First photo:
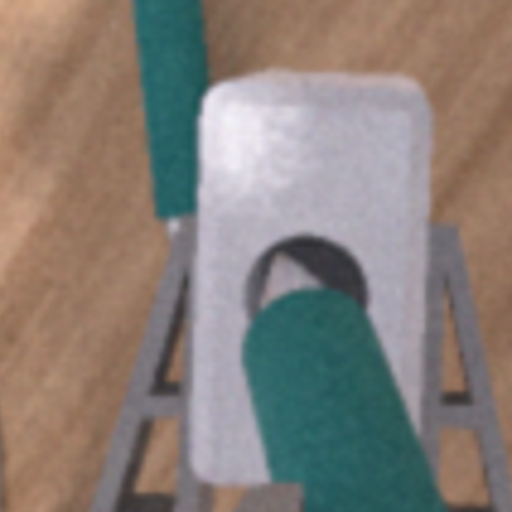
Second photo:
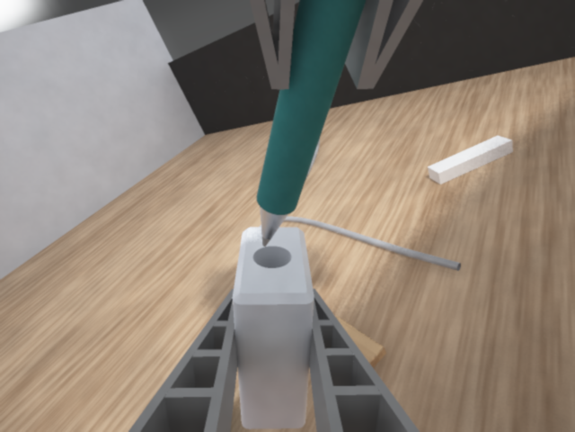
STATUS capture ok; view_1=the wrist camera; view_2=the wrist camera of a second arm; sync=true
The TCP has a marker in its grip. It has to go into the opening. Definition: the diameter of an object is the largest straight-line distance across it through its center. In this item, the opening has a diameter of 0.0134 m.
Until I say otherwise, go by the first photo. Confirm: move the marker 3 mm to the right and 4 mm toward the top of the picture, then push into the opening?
No. That move goes the wrong way. Swing the marker's rear end 11° to the left and 17° toward the top of the picture, pivoting on its leading end. Shift the marker 3 mm to the right and 4 mm toward the bottom of the picture. Then push it straight in.
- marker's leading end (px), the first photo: (280, 258)
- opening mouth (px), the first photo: (306, 297)
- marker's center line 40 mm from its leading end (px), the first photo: (340, 444)
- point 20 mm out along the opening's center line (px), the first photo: (296, 327)
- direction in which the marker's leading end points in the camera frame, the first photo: [-0.21, -0.33, 0.92]
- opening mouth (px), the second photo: (272, 256)
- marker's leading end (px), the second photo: (264, 245)
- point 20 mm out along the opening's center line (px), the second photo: (272, 204)
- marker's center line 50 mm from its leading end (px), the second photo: (299, 120)
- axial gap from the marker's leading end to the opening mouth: 2 mm
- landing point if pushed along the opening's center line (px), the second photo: (264, 249)
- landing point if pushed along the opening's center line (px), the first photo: (281, 255)
